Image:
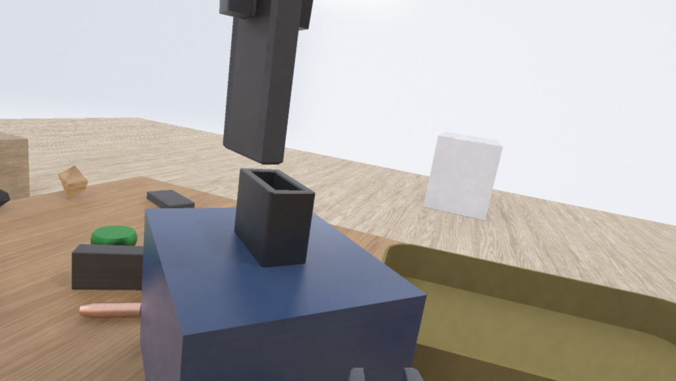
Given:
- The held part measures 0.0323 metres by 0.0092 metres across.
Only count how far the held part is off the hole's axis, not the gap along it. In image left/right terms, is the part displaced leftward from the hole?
Yes
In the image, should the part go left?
No
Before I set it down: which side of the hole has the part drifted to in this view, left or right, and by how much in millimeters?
Left, 11.3 millimeters
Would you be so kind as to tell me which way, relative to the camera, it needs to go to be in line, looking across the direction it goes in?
Away from the camera
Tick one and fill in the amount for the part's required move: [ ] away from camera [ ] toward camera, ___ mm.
Away from camera, 27.1 mm
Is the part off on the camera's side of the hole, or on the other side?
the camera's side
